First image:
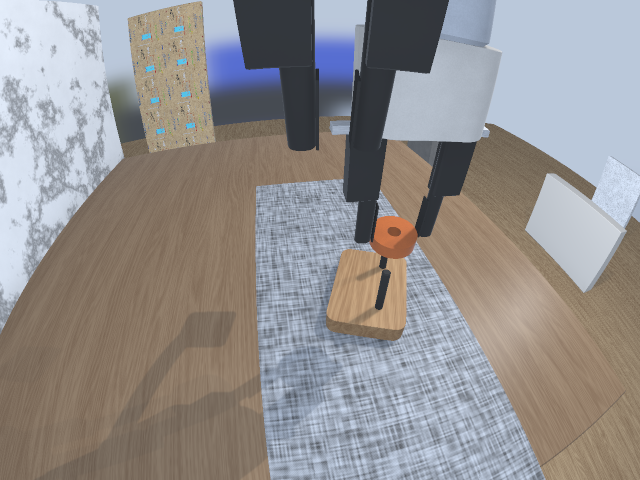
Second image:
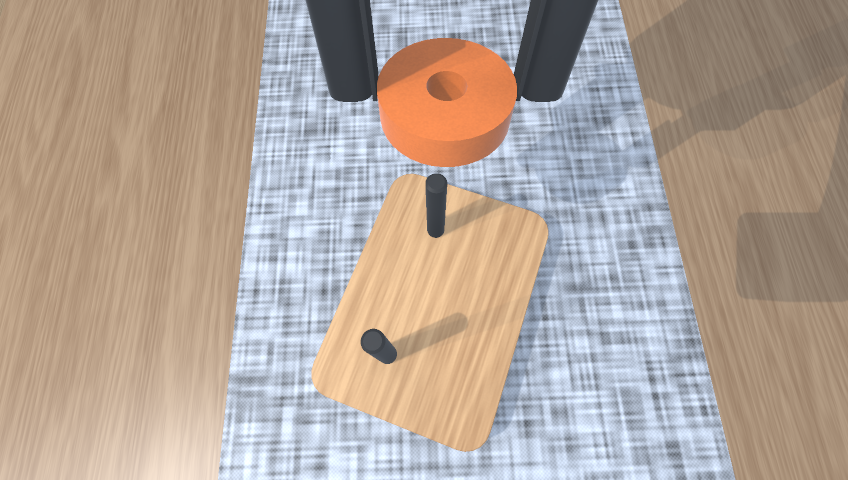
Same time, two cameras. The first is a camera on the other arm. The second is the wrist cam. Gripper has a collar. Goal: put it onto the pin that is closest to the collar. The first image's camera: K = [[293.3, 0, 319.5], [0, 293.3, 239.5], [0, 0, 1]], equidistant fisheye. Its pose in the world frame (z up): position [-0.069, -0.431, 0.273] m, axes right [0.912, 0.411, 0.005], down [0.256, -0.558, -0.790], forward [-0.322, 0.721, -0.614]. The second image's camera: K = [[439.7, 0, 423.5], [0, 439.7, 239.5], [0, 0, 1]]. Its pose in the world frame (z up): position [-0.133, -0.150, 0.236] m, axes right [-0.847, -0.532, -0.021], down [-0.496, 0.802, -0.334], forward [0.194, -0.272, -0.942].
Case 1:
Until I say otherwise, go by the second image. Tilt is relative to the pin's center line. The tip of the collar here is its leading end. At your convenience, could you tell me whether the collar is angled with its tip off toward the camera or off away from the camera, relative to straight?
Toward

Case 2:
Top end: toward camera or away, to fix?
toward

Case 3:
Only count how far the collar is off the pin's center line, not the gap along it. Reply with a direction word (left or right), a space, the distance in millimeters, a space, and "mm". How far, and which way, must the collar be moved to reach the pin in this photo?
left 2.5 mm

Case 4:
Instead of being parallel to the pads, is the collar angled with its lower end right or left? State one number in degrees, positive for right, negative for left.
0

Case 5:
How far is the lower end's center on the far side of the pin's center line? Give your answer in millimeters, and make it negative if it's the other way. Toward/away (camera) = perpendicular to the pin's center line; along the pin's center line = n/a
+3.2

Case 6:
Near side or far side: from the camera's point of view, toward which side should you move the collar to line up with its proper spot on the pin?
Near side
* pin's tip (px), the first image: (386, 271)
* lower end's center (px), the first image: (391, 241)
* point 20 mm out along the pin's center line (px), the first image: (389, 256)
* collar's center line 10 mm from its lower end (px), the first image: (393, 233)
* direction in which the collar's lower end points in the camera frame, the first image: [0.00, 0.70, 0.71]
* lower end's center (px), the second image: (445, 115)
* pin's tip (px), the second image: (436, 181)
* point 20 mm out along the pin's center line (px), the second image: (436, 156)
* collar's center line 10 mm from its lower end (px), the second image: (446, 91)
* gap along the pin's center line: 40.3 mm
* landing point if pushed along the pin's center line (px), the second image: (442, 174)
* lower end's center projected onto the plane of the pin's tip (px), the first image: (385, 274)
